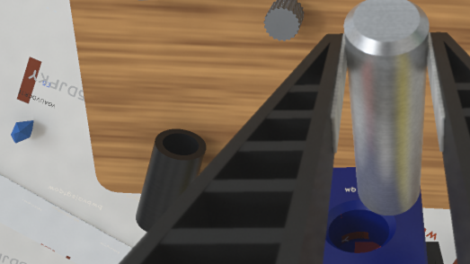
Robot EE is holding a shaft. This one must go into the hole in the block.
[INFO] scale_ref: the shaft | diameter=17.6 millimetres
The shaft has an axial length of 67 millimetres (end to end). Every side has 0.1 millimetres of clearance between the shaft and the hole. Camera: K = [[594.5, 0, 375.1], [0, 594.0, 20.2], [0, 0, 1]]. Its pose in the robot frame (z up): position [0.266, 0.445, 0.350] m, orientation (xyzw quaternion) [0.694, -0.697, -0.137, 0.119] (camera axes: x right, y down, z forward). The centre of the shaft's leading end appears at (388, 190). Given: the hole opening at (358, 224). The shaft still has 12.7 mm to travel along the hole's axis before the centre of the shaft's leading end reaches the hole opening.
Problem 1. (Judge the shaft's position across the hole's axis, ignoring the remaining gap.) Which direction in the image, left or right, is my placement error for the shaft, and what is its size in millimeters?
Right, 8.7 mm
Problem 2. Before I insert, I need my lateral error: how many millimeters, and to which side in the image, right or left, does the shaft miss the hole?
8.7 mm, right
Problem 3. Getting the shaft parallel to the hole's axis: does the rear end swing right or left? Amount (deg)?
1 deg right
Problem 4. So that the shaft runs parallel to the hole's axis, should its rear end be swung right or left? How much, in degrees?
1 deg right
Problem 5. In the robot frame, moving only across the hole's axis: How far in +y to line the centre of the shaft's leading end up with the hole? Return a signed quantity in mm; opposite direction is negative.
8.7
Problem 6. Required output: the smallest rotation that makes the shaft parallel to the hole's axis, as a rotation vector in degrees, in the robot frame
[0, 21, 0]
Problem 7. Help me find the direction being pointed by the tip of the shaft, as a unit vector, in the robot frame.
[-0.92, -0.01, -0.39]
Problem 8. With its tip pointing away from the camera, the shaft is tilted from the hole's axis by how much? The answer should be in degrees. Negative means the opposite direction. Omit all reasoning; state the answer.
21
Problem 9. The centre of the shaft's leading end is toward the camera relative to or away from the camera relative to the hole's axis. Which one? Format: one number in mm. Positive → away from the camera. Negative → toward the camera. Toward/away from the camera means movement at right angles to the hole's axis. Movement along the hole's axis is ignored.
-0.4
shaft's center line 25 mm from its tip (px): (388, 138)
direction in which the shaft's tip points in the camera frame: [0.02, 0.72, 0.69]
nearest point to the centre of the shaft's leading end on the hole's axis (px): (357, 189)
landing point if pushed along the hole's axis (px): (388, 225)
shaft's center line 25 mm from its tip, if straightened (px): (388, 114)
